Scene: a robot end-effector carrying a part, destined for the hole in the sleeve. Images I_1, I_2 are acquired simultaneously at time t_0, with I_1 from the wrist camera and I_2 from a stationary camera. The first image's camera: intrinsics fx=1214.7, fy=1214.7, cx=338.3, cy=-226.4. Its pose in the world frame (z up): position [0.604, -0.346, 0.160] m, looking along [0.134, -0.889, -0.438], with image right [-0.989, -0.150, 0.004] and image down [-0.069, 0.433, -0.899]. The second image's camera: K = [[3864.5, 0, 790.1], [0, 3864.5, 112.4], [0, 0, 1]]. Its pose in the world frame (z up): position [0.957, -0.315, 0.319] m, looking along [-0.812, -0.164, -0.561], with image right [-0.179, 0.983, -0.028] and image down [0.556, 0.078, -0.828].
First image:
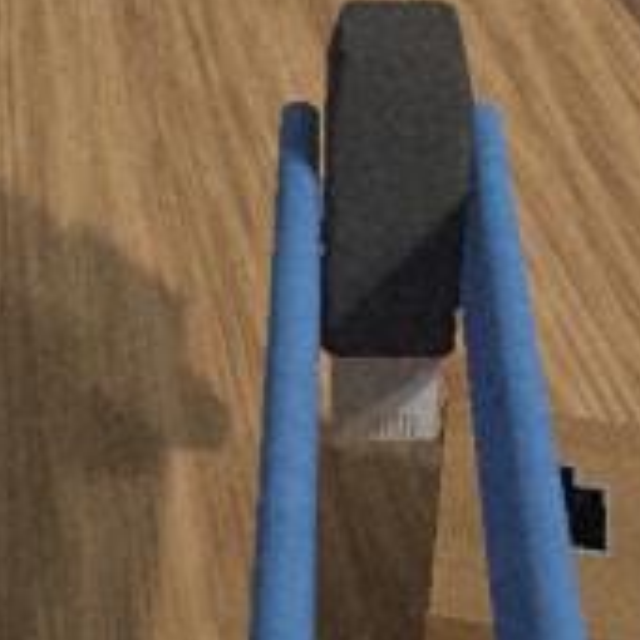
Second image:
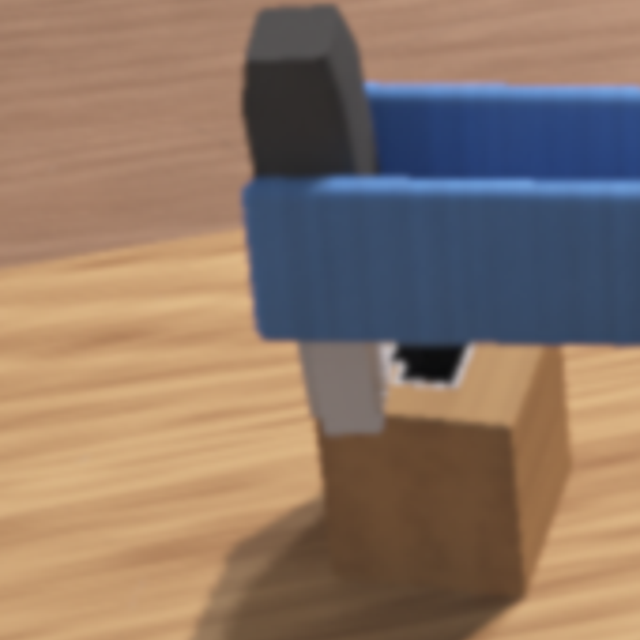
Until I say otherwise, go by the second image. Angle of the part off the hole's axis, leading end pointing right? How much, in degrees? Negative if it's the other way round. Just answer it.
3
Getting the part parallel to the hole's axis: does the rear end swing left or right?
right
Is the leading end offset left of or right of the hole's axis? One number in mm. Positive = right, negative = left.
-10.1
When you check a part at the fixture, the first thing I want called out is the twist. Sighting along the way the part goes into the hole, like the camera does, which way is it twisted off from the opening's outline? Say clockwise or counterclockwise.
counterclockwise
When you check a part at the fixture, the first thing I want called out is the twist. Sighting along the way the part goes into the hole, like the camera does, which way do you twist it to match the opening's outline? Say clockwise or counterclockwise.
clockwise
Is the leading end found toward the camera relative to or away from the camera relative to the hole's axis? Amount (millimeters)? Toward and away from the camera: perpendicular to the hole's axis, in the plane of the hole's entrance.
toward, 17.3 mm
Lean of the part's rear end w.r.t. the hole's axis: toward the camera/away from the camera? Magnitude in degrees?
away, 2 degrees
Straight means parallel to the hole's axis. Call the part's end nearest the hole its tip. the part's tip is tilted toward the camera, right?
yes
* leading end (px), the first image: x=380, y=413
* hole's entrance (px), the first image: x=550, y=512
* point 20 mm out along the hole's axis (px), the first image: x=566, y=390
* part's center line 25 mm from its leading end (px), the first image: x=389, y=244
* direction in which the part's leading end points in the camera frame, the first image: [-0.02, 0.92, 0.39]
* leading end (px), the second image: x=359, y=405
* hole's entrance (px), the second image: x=438, y=353
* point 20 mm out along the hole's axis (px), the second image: x=425, y=222
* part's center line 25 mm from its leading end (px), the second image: x=328, y=232
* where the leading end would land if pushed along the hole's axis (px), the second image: x=364, y=450
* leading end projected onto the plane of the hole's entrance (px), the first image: x=379, y=453
